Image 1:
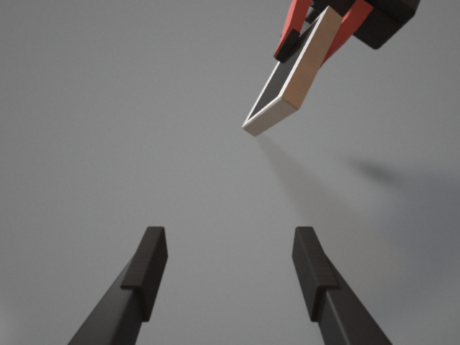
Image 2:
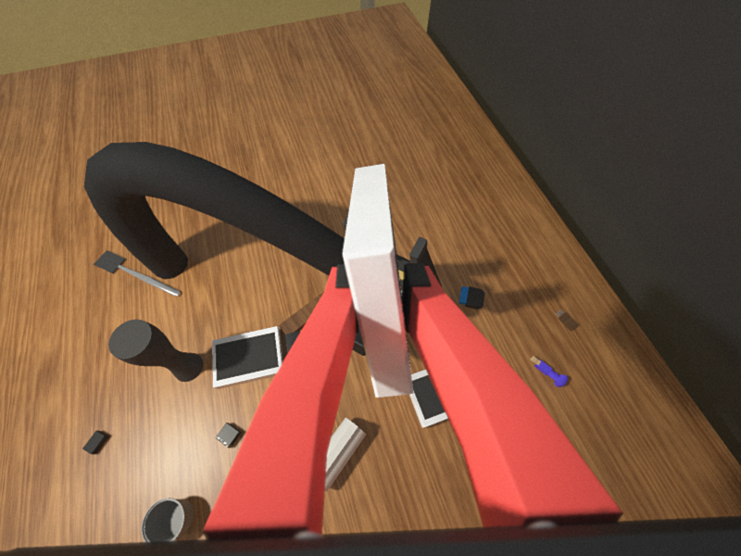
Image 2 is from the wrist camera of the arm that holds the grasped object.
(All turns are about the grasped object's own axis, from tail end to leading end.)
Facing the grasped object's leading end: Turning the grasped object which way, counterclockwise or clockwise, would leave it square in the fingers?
Counterclockwise
